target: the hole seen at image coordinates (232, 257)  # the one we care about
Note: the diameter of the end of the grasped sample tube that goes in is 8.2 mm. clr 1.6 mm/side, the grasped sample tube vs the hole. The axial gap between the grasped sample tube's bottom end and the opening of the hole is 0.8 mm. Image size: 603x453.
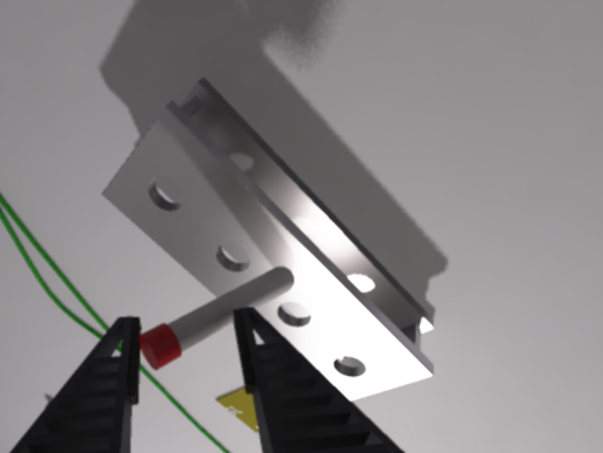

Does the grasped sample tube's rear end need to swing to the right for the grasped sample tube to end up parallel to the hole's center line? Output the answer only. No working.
yes
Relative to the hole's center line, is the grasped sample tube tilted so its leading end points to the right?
yes
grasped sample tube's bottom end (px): [290, 274]
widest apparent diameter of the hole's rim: 36 px
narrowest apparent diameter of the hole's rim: 27 px
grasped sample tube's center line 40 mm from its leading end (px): [180, 335]
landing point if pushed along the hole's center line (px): [291, 273]
